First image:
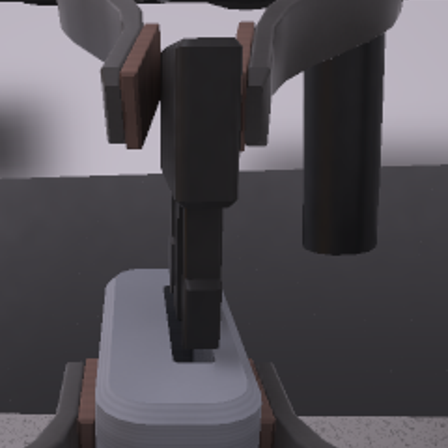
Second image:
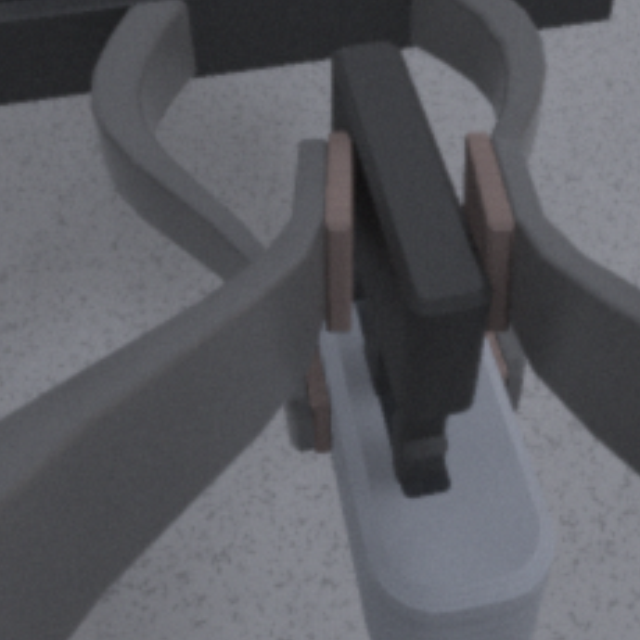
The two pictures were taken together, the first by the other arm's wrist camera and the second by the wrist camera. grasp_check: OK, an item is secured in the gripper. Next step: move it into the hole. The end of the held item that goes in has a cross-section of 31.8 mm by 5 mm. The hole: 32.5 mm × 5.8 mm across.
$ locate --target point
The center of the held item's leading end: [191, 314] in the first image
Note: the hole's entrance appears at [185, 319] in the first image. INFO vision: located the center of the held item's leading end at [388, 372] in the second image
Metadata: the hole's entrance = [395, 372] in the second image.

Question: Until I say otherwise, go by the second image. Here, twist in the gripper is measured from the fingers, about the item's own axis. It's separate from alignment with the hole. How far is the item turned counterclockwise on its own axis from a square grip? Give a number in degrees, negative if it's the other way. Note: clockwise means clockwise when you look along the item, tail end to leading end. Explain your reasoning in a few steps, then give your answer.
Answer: Across its leading end, its midline runs from [369, 376] to [408, 368]
Square in the fingers, that would run from [368, 372] to [409, 372]
So it's rolled about 13° counterclockwise
Answer: 13
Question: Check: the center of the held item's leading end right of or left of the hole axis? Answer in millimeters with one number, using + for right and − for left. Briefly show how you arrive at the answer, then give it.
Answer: Leading end at [388, 372], hole at [395, 372]
Gap along the axis ≈ 0.6 mm
Pushed straight in, it lands at [388, 375]
Its miss has a component of 6.5 px left
Scale that way ≈ 8.02 px/mm
Offset = 6.5 / 8.02 = 0.8 mm
Answer: -0.8
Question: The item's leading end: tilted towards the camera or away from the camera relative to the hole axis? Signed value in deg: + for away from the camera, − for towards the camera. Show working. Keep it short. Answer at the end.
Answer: Leading end at [388, 372]
30 mm back along its center line: [399, 219]
If it were straight, that would be at [393, 212]
The difference has a component of 6.5 px towards the camera
At about 7.24 px/mm, that's 6.5 / 7.24 = 0.9 mm
Its tail end leans asin(0.9 / 30) = 2° that way, so its leading end points away from the camera
Answer: 2
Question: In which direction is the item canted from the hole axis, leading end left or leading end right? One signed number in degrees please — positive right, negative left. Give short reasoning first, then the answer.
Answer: Leading end at [388, 372]
30 mm back along its center line: [399, 219]
If it were straight, that would be at [393, 212]
The difference has a component of 6.2 px right
At about 9.49 px/mm, that's 6.2 / 9.49 = 0.7 mm
Its tail end leans asin(0.7 / 30) = 1° that way, so its leading end points left
Answer: -1
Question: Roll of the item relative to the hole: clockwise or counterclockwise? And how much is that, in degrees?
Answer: counterclockwise, 1°
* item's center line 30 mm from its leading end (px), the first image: [194, 117]
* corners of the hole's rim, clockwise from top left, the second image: [346, 273], [388, 266], [453, 490], [404, 500]
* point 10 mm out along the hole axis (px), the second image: [397, 324]
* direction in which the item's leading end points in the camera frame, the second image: [0.00, 0.74, 0.67]
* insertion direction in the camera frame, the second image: [0.02, 0.76, 0.65]
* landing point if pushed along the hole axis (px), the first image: [191, 318]
